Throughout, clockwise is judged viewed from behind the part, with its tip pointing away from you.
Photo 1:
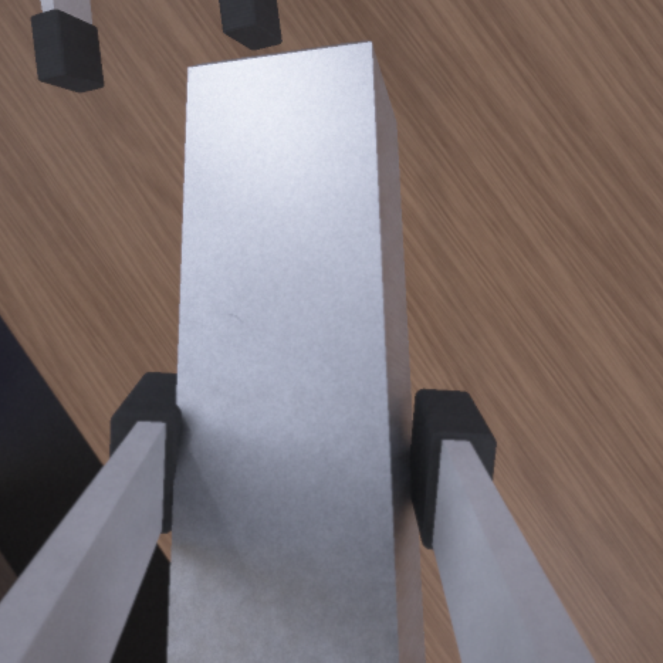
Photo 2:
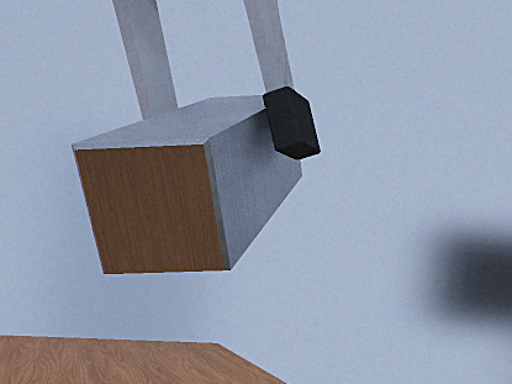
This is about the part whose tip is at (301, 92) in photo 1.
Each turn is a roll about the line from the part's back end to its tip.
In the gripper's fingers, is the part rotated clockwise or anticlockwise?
anticlockwise
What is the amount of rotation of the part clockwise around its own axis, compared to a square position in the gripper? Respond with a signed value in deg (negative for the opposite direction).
-15
